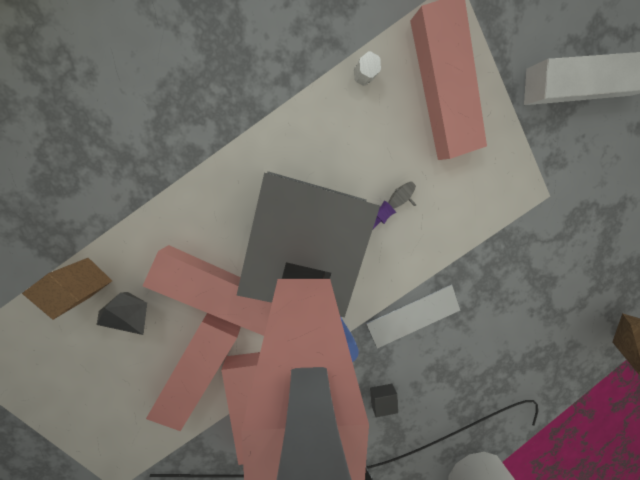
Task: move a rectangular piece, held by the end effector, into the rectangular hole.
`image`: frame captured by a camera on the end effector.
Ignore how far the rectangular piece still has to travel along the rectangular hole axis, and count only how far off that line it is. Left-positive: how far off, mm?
2.1 mm

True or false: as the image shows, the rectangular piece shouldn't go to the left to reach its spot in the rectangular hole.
True

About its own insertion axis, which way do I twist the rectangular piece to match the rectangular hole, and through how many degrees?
Clockwise, through 14 degrees.

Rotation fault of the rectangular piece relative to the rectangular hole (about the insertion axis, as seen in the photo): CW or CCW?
CCW

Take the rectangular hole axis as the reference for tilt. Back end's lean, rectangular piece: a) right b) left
b
